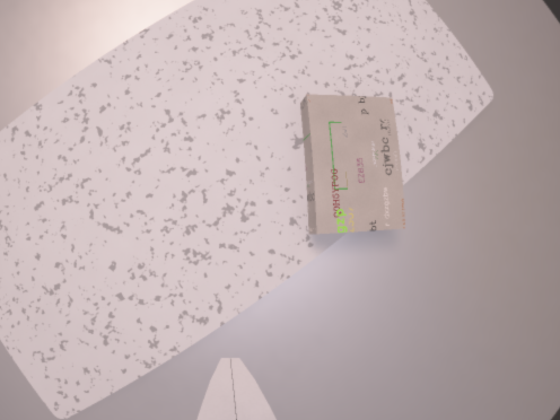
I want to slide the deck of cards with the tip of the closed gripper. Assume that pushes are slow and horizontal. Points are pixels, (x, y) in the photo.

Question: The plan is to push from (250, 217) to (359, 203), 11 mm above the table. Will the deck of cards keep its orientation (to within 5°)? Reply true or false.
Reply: false
